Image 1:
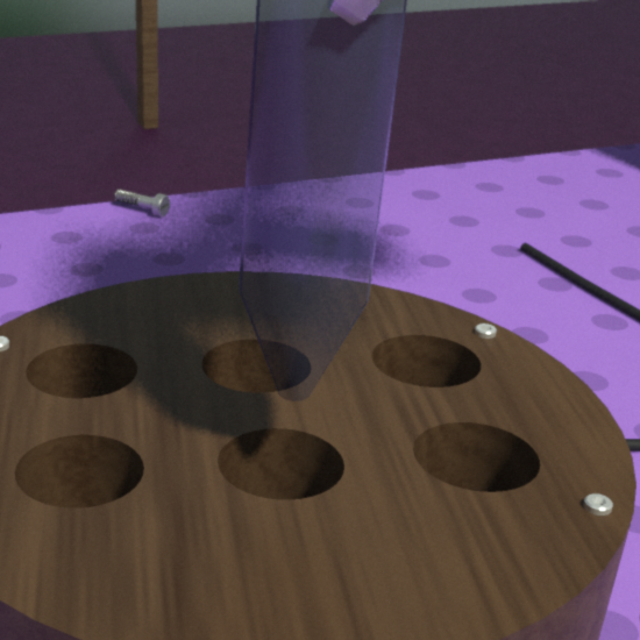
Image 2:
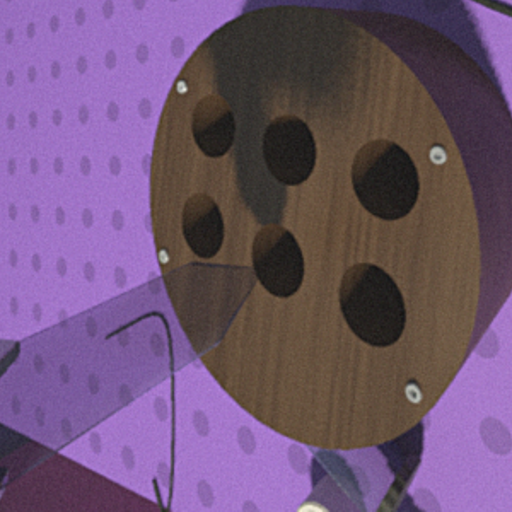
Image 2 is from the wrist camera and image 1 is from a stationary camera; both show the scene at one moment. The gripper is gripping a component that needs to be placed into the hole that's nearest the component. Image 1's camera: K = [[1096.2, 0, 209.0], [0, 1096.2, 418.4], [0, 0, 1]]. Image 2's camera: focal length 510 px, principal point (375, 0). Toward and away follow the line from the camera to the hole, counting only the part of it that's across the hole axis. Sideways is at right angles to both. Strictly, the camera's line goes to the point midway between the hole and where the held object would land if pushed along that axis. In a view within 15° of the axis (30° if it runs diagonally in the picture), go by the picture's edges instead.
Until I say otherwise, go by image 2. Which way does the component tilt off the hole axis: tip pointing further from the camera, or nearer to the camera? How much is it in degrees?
Further, 2°

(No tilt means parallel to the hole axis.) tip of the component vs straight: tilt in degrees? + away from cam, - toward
+2°

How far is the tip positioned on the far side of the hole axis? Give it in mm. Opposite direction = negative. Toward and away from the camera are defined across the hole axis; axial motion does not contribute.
-2.6

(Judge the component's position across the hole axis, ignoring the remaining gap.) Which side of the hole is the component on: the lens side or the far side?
the lens side
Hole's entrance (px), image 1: (280, 462)
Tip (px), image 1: (293, 393)
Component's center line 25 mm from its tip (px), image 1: (303, 292)
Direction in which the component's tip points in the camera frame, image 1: [-0.04, 0.86, 0.51]
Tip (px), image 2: (250, 276)
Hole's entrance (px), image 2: (277, 260)
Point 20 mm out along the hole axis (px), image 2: (241, 279)
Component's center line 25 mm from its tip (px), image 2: (199, 304)
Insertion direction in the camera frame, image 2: [0.52, 0.06, 0.85]
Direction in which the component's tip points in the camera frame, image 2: [0.49, 0.08, 0.87]
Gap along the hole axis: 17.8 mm
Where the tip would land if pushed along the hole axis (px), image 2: (281, 259)
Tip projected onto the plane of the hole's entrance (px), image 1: (289, 458)

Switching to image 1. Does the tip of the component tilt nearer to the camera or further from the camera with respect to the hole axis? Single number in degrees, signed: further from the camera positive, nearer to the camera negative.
-2

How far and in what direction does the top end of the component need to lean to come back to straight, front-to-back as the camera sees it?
2° toward the camera

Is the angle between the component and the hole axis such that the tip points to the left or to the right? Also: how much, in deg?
Left, 1°

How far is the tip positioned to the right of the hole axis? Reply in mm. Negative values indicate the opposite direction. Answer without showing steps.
2.0
